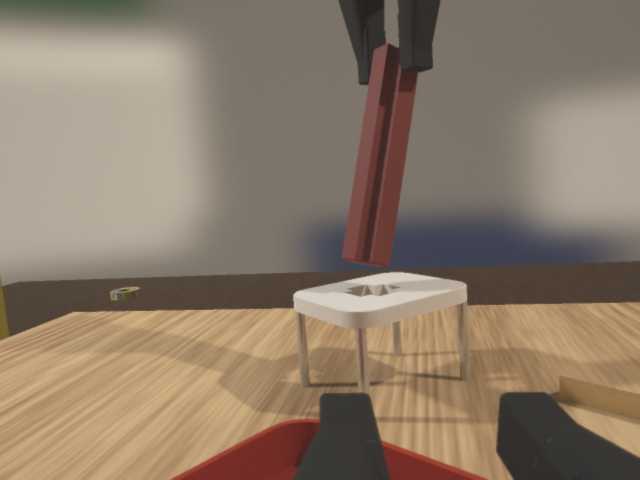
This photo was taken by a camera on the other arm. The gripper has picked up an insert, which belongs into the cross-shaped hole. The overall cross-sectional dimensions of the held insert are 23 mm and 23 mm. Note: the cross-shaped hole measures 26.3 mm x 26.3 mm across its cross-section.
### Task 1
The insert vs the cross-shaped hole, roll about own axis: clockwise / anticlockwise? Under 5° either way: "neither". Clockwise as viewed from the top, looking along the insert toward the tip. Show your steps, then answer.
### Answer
Across its tip, its midline runs from (349, 261) to (380, 267)
Matched to the cross-shaped hole, that would run from (349, 261) to (380, 267)
So it's rolled about 0°
Final answer: neither
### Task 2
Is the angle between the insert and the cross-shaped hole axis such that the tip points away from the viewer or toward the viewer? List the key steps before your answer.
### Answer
If it were straight, the insert would be seen about 80° from end-on
It's seen about 93° from end-on
Its top leans 93 - 80 = 13° away from the viewer, so its tip points toward the viewer
Final answer: Toward
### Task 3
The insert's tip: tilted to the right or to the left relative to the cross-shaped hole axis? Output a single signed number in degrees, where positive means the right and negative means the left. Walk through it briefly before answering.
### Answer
Tip at (365, 264)
50 mm back along its center line: (380, 168)
If it were straight, that would be at (359, 165)
The difference has a component of 20.7 px to the right
At about 1.98 px/mm, that's 20.7 / 1.98 = 10.5 mm
Its top leans asin(10.5 / 50) = 12° that way, so its tip points to the left
Final answer: -12
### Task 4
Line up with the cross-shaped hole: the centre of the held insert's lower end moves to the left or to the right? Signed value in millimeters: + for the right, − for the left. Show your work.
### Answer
Tip at (365, 264), cross-shaped hole at (372, 290)
Gap along the axis ≈ 12.9 mm
Pushed straight in, it lands at (367, 288)
Its miss has a component of 5.3 px to the left
Scale that way ≈ 1.97 px/mm
Offset = 5.3 / 1.97 = 2.7 mm
Final answer: 2.7
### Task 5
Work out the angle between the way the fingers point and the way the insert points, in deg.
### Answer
17
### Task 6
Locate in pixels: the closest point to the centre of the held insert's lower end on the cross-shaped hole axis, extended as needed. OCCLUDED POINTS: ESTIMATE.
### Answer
(370, 264)
